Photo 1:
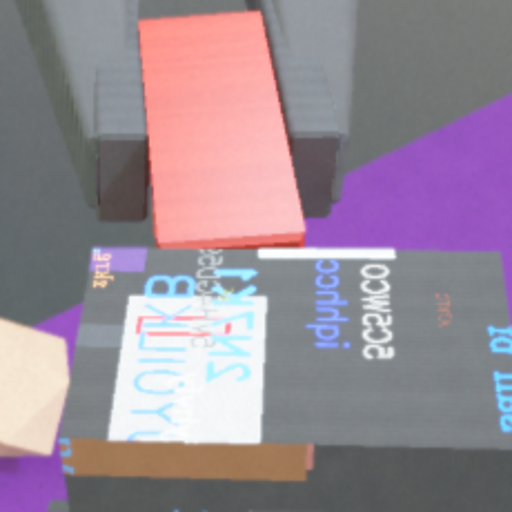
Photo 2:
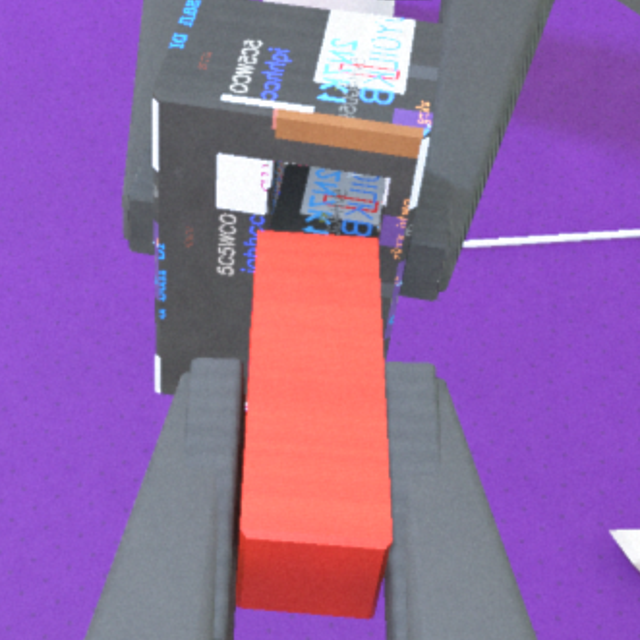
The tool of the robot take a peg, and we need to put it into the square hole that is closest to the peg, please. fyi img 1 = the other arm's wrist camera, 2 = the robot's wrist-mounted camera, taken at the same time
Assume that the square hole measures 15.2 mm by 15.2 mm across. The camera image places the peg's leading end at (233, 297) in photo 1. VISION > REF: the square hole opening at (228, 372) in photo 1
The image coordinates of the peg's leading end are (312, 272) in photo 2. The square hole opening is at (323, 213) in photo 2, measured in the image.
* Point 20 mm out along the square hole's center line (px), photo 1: (237, 246)
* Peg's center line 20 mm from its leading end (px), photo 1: (217, 183)
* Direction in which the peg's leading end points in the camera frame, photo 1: [0.04, 0.72, -0.69]
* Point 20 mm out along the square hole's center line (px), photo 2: (301, 319)
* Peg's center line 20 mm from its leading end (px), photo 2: (311, 392)
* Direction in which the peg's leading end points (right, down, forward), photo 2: [0.09, -0.69, 0.72]
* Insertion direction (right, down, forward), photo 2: [0.23, -0.68, 0.70]
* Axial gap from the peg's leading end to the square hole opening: 11.5 mm
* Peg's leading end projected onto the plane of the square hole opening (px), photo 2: (324, 214)
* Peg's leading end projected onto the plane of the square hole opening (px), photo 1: (227, 373)

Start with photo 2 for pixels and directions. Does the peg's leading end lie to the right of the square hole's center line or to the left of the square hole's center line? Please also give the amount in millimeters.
0.1 mm right

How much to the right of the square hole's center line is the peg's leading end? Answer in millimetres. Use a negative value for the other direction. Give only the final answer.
0.1

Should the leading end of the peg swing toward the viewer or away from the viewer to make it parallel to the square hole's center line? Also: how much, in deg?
1.1° toward

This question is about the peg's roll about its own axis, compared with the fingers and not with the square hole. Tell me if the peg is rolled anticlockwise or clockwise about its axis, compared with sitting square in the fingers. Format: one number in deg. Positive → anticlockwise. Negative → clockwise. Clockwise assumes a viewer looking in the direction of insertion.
-4.4

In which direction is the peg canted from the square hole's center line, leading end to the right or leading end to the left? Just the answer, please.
Left

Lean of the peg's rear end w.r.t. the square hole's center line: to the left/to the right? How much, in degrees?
7.8° right

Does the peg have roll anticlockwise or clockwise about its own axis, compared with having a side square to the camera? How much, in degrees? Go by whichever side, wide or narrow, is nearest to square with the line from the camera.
4.4° clockwise
